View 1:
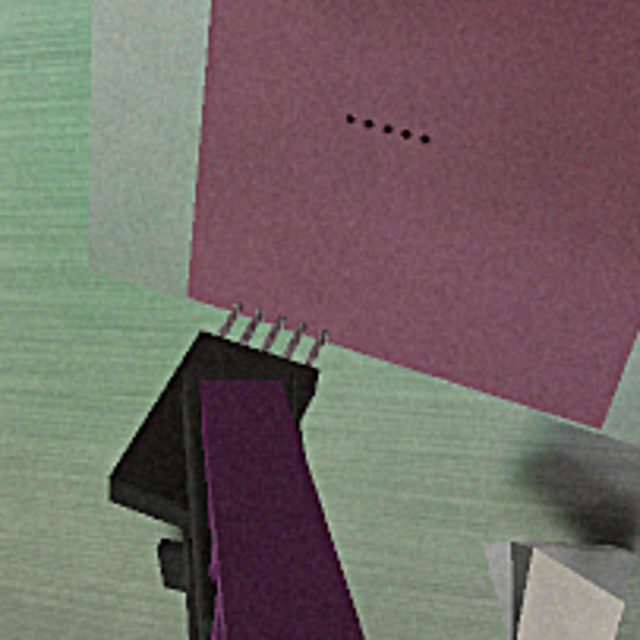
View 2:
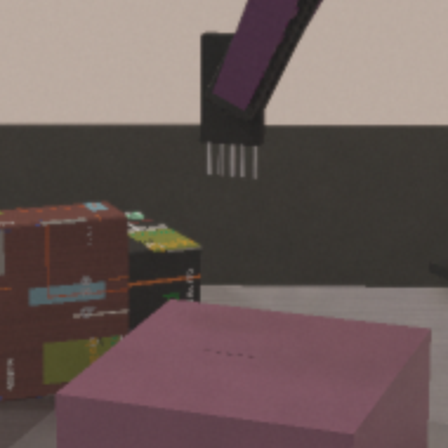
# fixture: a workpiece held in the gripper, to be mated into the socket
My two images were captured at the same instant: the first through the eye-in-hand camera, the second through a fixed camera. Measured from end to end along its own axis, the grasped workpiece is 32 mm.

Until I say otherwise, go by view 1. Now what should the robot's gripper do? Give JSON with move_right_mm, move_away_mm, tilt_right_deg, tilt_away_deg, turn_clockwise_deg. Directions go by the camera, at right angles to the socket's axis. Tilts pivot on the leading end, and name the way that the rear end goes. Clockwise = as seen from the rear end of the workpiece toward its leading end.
{"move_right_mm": -0.1, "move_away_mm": 0.0, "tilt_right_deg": 0, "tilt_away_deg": 0, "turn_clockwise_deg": 0}
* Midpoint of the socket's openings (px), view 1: [387, 129]
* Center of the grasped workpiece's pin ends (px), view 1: [282, 318]
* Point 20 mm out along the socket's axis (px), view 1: [339, 214]
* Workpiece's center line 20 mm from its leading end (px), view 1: [215, 436]
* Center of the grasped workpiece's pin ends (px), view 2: [231, 175]
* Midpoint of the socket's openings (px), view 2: [229, 353]
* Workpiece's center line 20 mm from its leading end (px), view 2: [232, 86]
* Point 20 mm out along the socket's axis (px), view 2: [230, 267]
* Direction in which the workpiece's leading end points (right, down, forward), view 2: [0.02, 0.98, 0.19]
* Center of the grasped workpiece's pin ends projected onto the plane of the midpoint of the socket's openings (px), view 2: [229, 353]
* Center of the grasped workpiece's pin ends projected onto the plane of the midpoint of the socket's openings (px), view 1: [388, 129]
